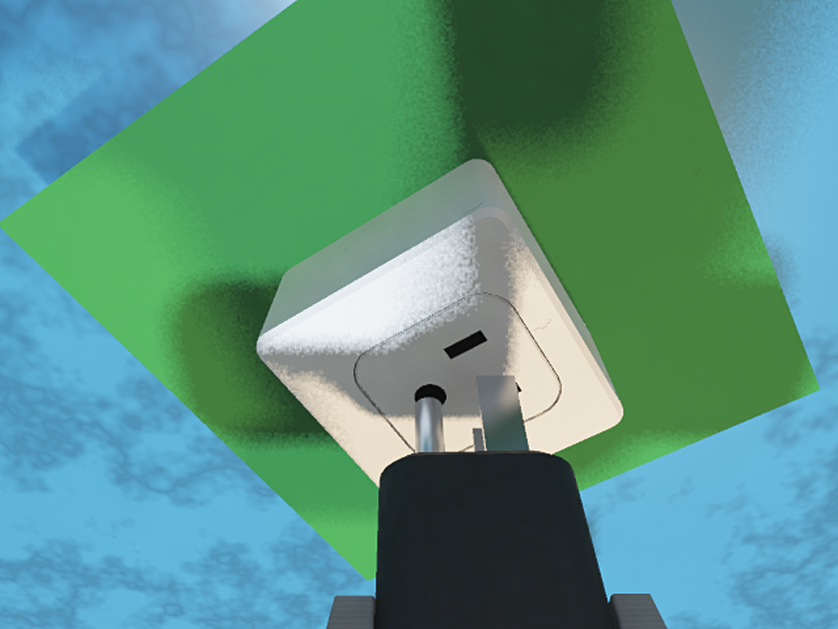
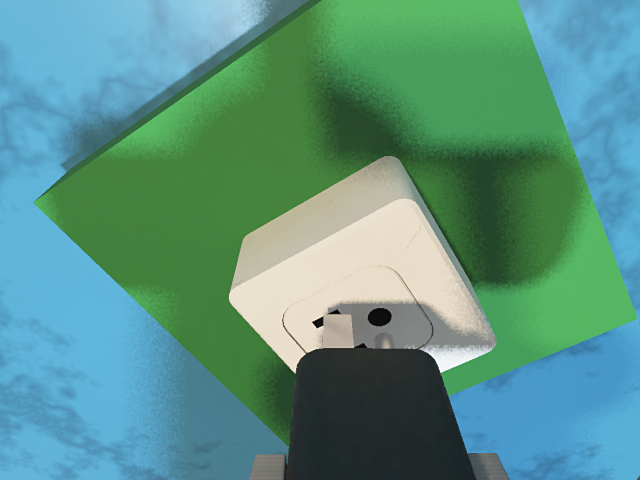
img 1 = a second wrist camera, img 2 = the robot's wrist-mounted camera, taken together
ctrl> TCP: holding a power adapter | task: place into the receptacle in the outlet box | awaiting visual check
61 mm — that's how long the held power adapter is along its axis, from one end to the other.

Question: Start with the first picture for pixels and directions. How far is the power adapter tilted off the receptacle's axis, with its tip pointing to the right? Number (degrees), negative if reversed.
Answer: 0
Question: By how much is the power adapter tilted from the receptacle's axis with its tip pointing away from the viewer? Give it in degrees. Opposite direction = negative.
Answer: -8
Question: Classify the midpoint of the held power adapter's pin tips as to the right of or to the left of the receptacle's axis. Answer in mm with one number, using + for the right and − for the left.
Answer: 0.3
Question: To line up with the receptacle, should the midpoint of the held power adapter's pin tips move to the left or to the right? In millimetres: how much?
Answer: 0.3 mm left
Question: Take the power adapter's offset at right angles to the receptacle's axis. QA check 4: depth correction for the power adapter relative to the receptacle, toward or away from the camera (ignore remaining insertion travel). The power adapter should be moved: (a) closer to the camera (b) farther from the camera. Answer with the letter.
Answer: a
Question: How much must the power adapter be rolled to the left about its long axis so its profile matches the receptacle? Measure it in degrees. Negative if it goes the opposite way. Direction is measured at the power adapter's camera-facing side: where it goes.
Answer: 32
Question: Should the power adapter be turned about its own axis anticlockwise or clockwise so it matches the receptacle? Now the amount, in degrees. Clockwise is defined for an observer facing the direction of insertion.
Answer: 32° anticlockwise
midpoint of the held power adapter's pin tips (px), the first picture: x=462, y=404
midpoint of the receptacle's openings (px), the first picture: x=458, y=383
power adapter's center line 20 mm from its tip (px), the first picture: x=472, y=503
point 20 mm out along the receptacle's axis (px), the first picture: x=466, y=462
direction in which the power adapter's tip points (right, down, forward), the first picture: [-0.02, -0.62, 0.79]
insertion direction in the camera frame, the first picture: [0.00, -0.51, 0.86]
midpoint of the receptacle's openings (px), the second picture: x=358, y=327
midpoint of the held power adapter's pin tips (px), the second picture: x=358, y=339
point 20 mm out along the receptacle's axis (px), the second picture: x=365, y=391
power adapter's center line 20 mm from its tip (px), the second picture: x=365, y=399
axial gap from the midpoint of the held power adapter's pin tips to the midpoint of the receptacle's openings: 5.2 mm
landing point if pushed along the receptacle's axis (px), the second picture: x=357, y=325
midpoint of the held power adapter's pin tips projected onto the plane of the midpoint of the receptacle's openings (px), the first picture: x=460, y=386
